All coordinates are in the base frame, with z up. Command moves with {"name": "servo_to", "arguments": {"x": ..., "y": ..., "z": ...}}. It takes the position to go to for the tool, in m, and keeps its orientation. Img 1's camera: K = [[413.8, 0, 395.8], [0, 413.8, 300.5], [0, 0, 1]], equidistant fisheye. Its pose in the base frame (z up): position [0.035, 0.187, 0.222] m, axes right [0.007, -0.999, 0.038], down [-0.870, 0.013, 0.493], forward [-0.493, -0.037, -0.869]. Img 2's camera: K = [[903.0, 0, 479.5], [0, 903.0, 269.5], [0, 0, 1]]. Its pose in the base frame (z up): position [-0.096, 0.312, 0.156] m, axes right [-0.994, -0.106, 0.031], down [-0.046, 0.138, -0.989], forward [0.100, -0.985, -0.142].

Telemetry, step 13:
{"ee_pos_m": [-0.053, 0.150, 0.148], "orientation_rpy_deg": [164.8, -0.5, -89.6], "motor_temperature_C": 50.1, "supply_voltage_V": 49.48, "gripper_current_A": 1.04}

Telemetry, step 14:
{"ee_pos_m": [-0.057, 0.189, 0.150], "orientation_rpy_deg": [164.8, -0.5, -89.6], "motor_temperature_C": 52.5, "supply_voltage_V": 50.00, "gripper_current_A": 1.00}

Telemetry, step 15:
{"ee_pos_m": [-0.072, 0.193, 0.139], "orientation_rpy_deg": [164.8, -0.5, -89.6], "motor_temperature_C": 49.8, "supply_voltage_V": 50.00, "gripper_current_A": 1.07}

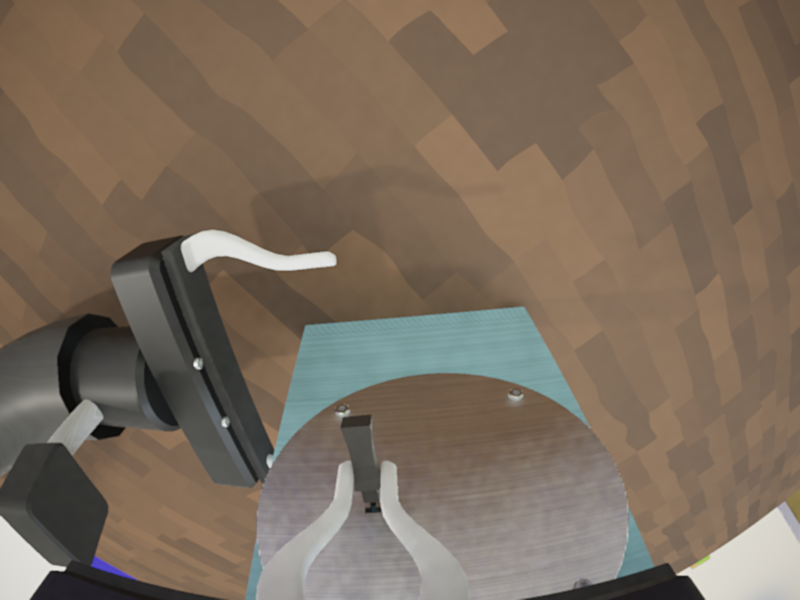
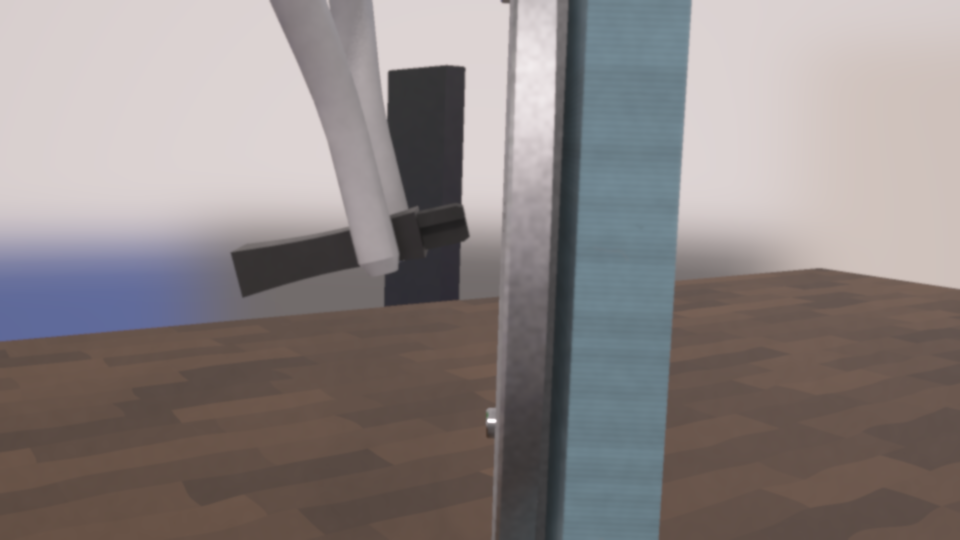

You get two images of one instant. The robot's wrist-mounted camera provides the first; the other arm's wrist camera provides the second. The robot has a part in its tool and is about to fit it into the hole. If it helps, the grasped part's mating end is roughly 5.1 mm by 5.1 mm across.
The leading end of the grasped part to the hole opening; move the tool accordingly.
{"name": "servo_to", "arguments": {"x": -0.077, "y": 0.193, "z": 0.139}}

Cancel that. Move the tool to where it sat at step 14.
{"name": "servo_to", "arguments": {"x": -0.057, "y": 0.189, "z": 0.150}}
